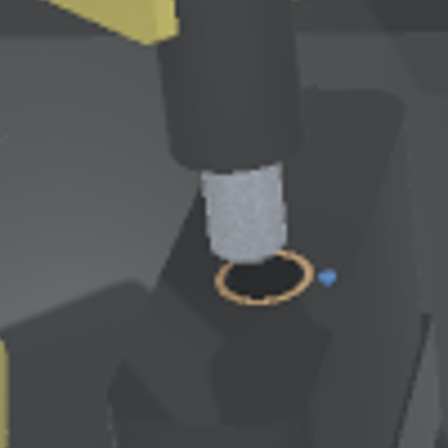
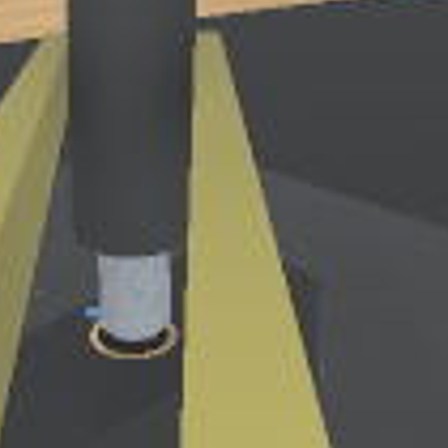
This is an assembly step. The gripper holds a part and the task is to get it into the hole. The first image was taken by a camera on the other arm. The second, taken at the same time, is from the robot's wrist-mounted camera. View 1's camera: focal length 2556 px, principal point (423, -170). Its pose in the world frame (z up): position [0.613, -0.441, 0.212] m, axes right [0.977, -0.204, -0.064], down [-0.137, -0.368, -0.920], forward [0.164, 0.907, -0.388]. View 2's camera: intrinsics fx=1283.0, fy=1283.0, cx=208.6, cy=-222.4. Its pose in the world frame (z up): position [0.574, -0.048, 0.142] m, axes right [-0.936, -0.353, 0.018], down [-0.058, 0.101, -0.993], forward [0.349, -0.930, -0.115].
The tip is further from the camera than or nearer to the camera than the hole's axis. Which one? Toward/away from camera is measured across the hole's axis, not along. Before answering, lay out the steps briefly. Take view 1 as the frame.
View 1: tip at (250, 251), hole at (264, 277)
View 2: tip at (135, 327), hole at (133, 334)
Let g be the gap along the axis, d the offset away from view 1's camera, and s the offset to the right in view 1
s ≈ -1.3 mm
In view 1 it looks 3.1 mm out along the axis: 0.84 g + 0.54 d = 3.1
In view 2 it looks 0.8 mm out along the axis: 0.87 g - 0.44 d + 0.24 s = 0.8
Solving: g = 2.3 mm, d = 2.1 mm
So: Further
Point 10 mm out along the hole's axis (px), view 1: (256, 201)
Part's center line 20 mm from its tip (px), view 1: (232, 93)
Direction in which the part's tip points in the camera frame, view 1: [0.08, 0.94, 0.33]
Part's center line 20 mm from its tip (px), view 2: (133, 179)
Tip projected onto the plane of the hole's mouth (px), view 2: (134, 344)
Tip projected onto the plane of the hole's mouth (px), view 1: (251, 268)
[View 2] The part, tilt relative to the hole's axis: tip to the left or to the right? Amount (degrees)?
Right, 1 deg
